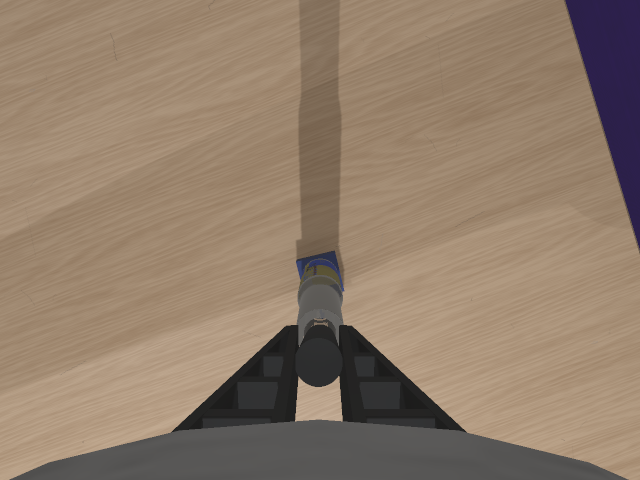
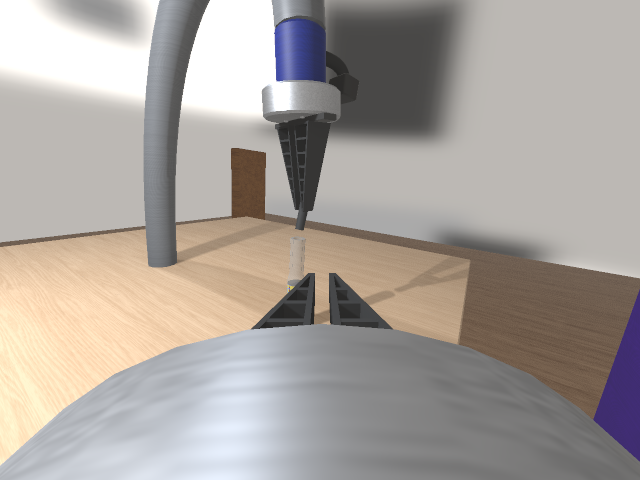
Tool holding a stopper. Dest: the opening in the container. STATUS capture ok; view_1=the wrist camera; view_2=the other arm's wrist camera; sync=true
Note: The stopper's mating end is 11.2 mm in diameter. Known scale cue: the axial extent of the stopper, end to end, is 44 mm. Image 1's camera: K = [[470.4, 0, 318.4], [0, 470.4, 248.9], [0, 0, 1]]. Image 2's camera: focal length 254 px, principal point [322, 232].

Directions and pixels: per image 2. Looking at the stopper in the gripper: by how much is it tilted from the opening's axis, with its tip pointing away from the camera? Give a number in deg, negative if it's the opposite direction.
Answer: -6
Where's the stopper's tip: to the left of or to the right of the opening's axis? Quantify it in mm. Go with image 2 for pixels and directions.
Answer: Right, 1.0 mm
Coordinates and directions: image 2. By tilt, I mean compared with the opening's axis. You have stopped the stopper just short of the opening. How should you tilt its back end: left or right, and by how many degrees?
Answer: Left, 9°
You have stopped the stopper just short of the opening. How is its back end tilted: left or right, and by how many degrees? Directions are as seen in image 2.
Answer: Right, 9°
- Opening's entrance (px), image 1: [320, 333]
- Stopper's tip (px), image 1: [320, 339]
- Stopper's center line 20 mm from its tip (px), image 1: [319, 348]
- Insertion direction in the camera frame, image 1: [0.00, -0.13, 0.99]
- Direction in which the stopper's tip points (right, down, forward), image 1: [0.01, 0.07, 1.00]
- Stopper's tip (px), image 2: [299, 229]
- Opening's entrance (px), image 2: [298, 238]
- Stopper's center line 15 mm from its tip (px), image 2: [301, 217]
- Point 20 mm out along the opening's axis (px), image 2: [298, 222]
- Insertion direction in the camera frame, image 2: [-0.07, 0.97, 0.21]
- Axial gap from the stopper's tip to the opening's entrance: 11.1 mm
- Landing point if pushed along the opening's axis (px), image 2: [298, 238]
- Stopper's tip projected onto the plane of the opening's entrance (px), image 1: [320, 330]
